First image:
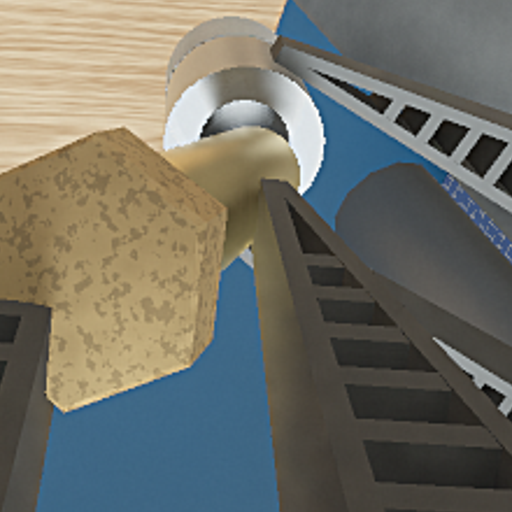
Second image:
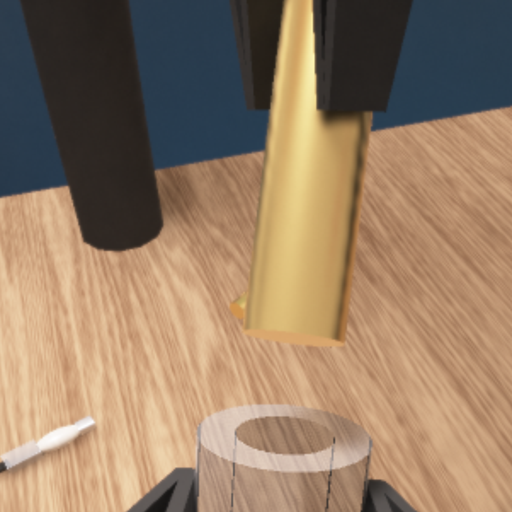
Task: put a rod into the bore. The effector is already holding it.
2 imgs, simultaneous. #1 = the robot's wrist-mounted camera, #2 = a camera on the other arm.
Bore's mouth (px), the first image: x=244, y=144
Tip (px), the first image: x=251, y=175
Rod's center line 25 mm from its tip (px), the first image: x=211, y=198
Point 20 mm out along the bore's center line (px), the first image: x=253, y=190
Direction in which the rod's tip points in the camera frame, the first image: [0.23, -0.03, 0.97]
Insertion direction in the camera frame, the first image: [-0.03, -0.27, 0.96]
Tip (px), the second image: x=293, y=338
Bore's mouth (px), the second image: x=285, y=434
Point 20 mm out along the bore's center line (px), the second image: x=296, y=299
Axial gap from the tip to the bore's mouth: 14.5 mm
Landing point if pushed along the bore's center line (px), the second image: x=285, y=434
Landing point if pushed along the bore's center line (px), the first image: x=244, y=144
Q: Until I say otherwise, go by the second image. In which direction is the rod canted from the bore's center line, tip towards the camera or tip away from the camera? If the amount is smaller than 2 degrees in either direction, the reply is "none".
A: Towards
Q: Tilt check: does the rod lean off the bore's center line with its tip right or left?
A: Left
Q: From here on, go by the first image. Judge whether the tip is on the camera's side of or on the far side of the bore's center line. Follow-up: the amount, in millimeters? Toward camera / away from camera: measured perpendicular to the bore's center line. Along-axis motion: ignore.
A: 0.0 mm
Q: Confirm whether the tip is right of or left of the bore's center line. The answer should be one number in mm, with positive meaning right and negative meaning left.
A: 0.1
